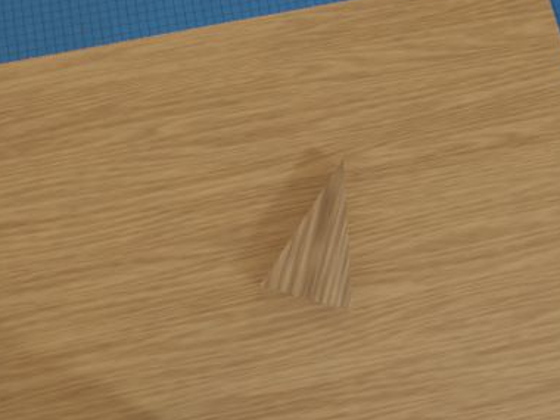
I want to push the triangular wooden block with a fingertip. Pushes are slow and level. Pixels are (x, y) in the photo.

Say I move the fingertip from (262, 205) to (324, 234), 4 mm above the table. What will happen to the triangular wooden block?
It slides, and turns clockwise by about 35° (seen from above).
